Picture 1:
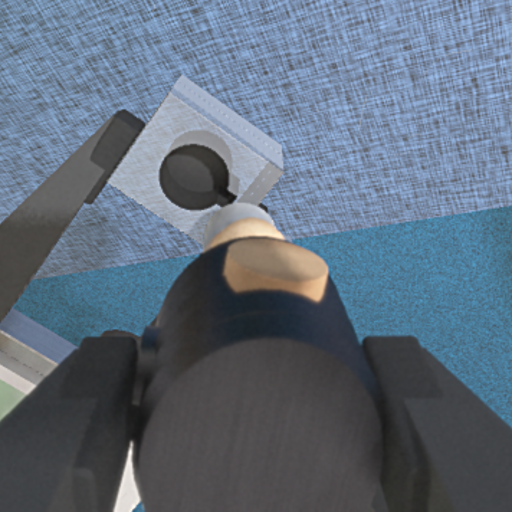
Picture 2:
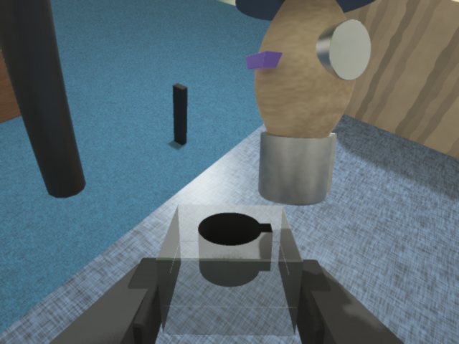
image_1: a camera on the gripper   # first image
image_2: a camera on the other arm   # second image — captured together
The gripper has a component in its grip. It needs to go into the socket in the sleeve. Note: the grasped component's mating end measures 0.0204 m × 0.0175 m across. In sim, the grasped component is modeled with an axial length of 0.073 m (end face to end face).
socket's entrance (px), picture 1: (194, 178)
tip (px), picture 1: (240, 236)
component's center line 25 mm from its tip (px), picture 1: (244, 283)
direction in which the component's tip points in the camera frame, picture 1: [-0.02, -0.25, 0.97]
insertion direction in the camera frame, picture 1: [0.05, -0.33, 0.94]
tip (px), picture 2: (291, 194)
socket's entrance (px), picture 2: (229, 227)
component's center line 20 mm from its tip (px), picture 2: (296, 117)
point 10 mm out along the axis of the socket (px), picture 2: (230, 194)
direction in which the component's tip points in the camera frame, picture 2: [-0.02, 0.97, 0.23]
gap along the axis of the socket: 1.10 cm
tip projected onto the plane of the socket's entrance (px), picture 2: (288, 230)
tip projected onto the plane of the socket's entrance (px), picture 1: (242, 217)
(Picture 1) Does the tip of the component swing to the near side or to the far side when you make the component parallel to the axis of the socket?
near side
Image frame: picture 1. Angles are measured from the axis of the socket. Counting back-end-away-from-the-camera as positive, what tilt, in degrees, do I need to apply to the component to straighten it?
6 degrees
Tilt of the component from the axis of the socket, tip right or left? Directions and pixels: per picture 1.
left
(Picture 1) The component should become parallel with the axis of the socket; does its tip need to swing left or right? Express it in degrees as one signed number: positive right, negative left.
3
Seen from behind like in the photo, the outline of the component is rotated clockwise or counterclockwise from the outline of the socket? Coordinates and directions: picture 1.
counterclockwise
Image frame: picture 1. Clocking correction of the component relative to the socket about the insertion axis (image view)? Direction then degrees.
CW 26 deg
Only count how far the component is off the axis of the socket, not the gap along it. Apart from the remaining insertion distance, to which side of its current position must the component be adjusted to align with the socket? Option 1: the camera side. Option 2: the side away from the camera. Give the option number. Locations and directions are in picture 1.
1
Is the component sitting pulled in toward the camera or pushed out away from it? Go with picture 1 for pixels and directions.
Pushed out away from the camera, 8.1 mm.
